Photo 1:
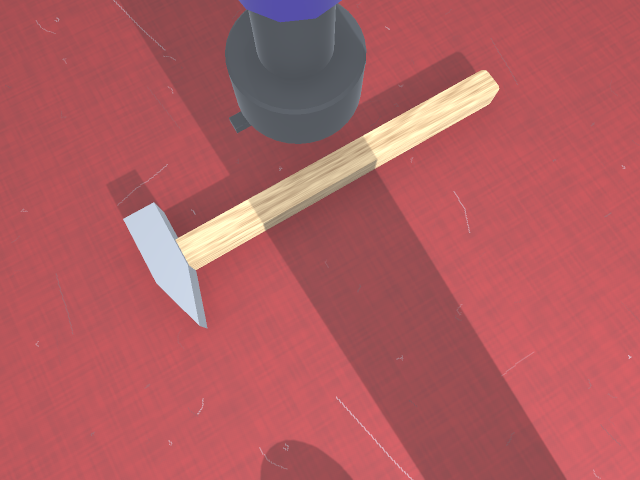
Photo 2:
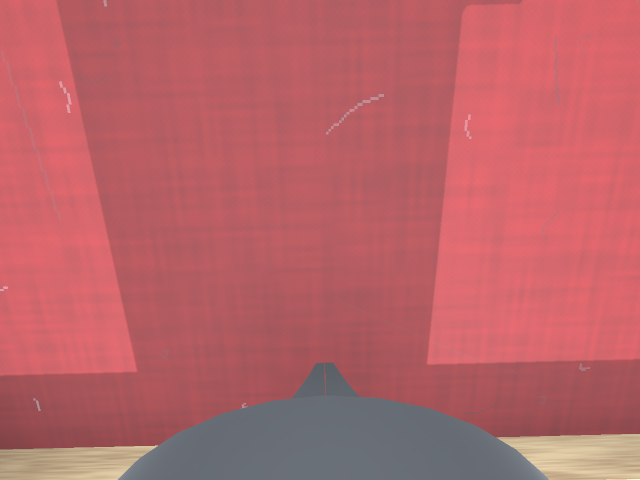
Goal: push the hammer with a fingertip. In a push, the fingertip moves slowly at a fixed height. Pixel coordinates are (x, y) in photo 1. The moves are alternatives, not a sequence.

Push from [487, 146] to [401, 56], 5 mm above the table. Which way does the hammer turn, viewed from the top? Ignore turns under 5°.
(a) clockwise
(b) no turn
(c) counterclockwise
c

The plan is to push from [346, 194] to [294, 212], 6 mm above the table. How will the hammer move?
It slides along with almost no turn.

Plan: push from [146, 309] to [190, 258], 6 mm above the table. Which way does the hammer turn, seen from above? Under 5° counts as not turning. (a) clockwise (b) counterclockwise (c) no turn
c

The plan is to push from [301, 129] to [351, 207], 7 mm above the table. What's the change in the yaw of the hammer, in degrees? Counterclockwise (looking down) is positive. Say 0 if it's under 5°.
-21

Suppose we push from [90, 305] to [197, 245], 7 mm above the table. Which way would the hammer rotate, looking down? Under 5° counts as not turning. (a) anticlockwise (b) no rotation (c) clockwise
b

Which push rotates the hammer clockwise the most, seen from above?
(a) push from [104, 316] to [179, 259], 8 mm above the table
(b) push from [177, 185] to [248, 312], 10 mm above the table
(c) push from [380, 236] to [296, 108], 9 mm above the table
(b)
